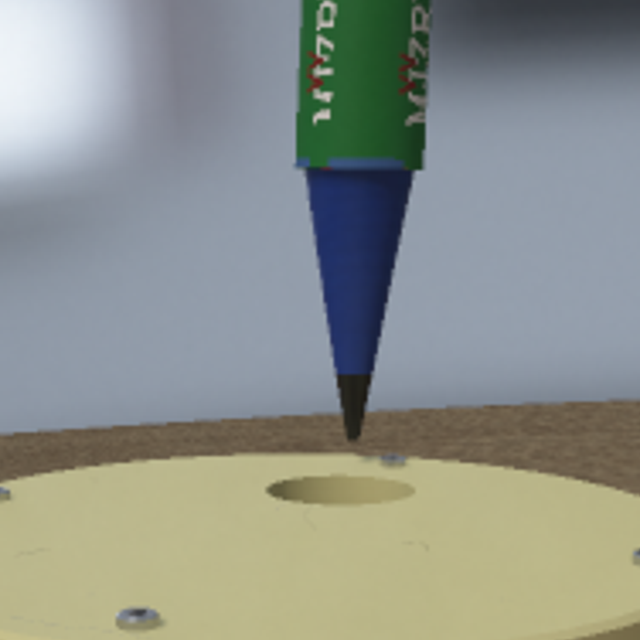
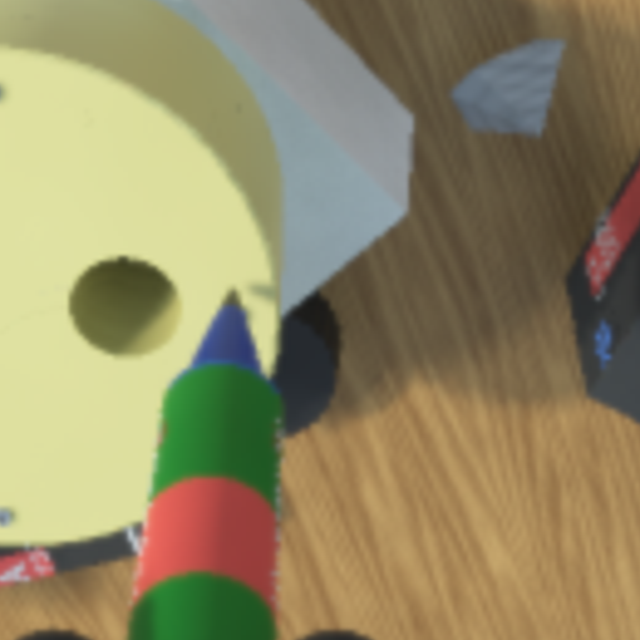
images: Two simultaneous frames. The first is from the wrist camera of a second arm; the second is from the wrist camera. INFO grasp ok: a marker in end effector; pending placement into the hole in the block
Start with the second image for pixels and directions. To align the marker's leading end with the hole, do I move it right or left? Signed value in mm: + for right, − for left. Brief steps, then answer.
Leading end at (233, 293), hole at (125, 308)
Gap along the axis ≈ 3.5 mm
Pushed straight in, it lands at (233, 283)
Its miss has a component of 103.7 px right
Scale that way ≈ 5.7 px/mm
Offset = 103.7 / 5.7 = 18.2 mm
Answer: -18.2

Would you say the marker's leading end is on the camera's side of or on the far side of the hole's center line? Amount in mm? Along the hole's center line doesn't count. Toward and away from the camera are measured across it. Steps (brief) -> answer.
The second image: leading end at (233, 293), hole at (125, 308)
The first image: leading end at (353, 439), hole at (340, 489)
Let g be the gap along the axis, d the offset away from the second image's camera, and s the offset to the right in the second image
s ≈ 18.2 mm
In the second image it looks -6.5 mm out along the axis: 0.48 g + 0.88 d - 0.06 s = -6.5
In the first image it looks 7.3 mm out along the axis: 0.98 g - 0.09 d + 0.17 s = 7.3
Solving: g = 3.5 mm, d = -8.1 mm
Answer: Camera's side, 8.1 mm
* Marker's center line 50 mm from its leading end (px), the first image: (362, 94)
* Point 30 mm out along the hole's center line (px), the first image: (344, 264)
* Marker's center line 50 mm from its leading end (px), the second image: (218, 450)
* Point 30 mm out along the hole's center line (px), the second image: (106, 395)
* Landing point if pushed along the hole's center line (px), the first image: (352, 463)
